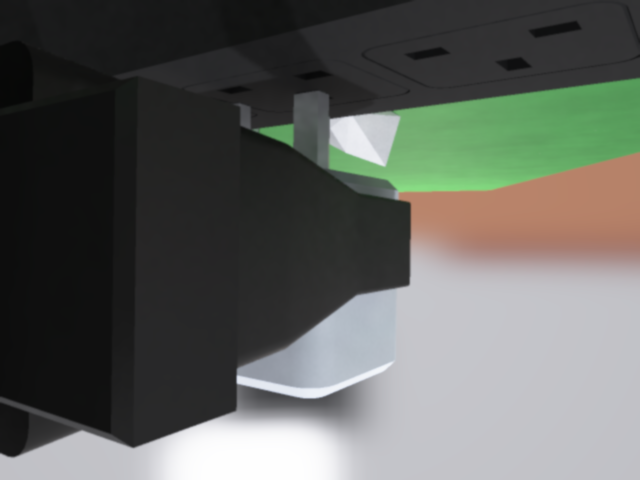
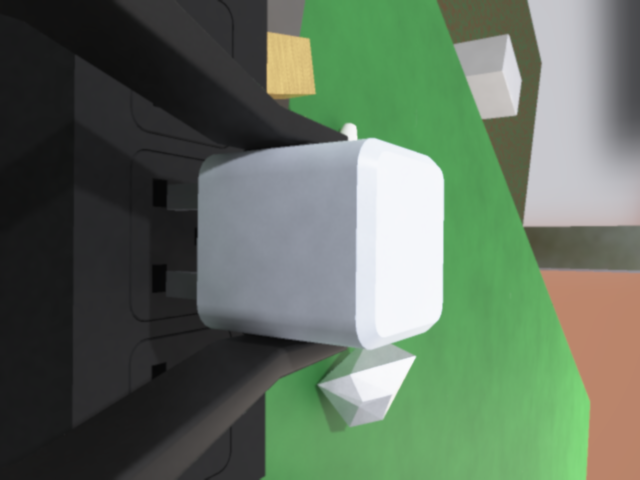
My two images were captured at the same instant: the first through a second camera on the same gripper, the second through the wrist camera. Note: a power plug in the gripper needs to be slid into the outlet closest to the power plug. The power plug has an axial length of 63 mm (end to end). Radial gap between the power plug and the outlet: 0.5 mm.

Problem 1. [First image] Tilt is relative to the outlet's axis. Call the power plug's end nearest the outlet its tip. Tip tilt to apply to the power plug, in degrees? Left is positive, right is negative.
+2°
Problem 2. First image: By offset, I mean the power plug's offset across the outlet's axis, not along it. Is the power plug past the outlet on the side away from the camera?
Yes
